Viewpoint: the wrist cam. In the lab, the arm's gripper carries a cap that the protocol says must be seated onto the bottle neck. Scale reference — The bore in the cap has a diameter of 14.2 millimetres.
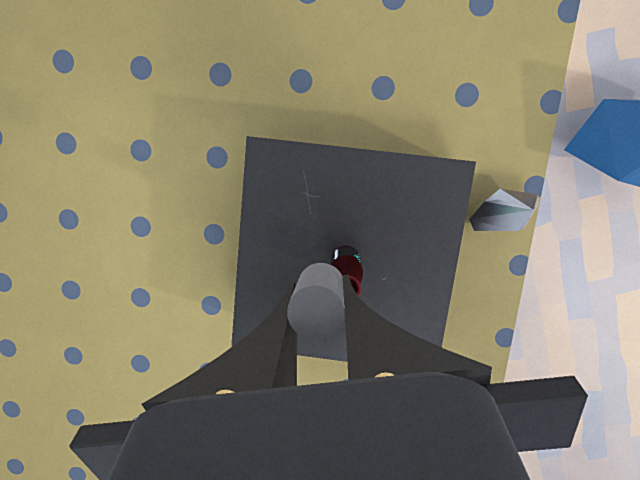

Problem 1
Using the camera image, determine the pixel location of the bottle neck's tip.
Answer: [346, 288]
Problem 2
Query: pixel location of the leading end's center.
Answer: [321, 285]
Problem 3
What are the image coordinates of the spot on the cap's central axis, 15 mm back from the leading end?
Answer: [318, 297]
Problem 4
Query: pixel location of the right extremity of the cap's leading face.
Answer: [344, 286]
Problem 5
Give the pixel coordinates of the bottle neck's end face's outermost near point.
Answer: [347, 275]
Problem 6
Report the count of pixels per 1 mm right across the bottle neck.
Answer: 2.2
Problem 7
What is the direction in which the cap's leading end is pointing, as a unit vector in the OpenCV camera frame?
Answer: [0.06, -0.18, 0.98]
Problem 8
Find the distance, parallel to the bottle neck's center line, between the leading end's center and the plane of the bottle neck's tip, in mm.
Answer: 20.9 mm
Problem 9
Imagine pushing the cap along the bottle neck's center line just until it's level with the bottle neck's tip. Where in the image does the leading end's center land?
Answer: [323, 271]
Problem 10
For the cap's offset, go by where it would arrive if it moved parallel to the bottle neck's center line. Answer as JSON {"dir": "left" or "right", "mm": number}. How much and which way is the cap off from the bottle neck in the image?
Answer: {"dir": "left", "mm": 10.9}
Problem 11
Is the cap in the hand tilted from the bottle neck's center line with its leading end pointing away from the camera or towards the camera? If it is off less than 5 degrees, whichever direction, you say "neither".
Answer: neither
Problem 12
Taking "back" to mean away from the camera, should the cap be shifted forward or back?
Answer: back
